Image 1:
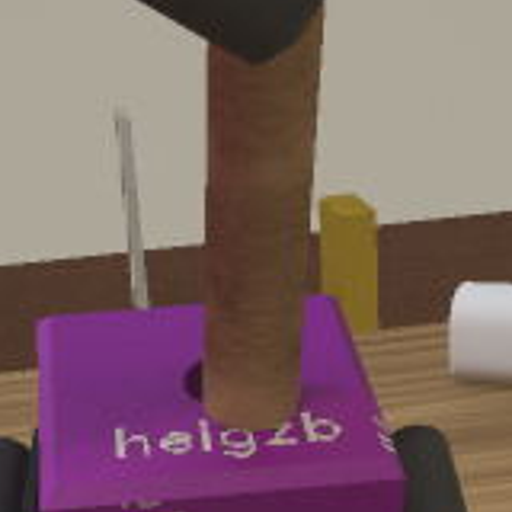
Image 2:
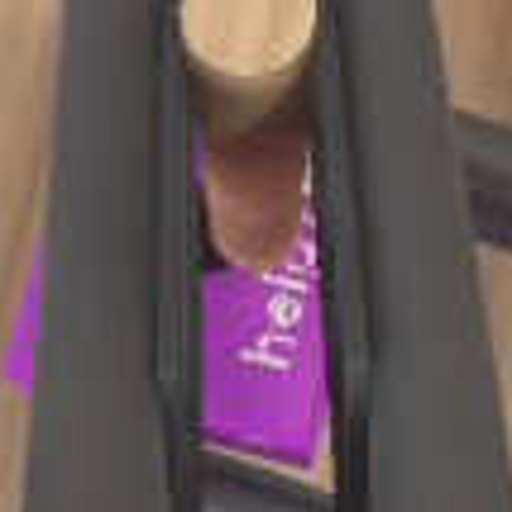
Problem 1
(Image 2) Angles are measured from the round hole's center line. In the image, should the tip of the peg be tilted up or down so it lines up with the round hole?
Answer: up

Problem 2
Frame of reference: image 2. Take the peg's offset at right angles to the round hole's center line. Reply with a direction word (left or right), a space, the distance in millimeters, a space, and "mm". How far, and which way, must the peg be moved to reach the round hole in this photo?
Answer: left 4.1 mm
